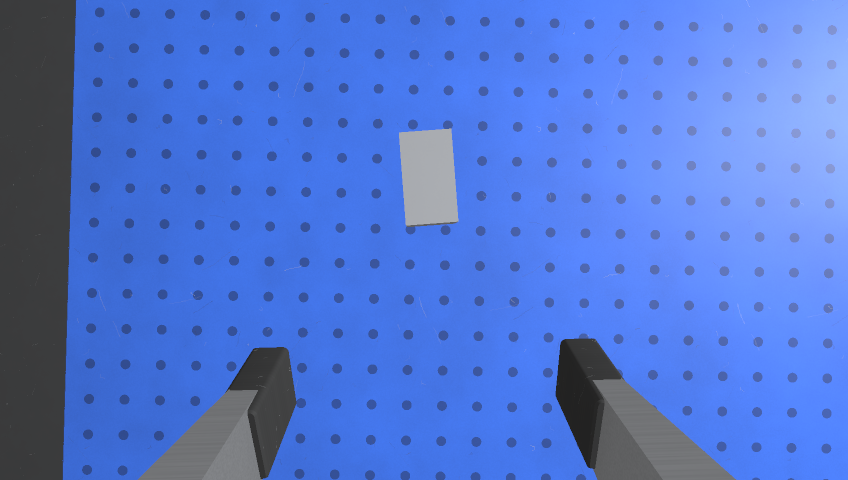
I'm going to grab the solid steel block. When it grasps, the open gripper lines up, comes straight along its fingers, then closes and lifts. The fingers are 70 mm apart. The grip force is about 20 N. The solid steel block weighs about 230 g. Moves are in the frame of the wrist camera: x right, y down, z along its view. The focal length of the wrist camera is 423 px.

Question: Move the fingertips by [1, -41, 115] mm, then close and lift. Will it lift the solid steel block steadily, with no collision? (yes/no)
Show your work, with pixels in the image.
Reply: Open fingertips: [361, 230] and [491, 227]
Their height above the table: 12 mm
Way in: clear.
The fingers overlap it by 9 mm from their tips.
Width at the pads: 26 mm
Once gripped, the pads press on it head-on.
Weight: about 230 g
Center of mass: [428, 180]
The pads can hold that.
Answer: yes
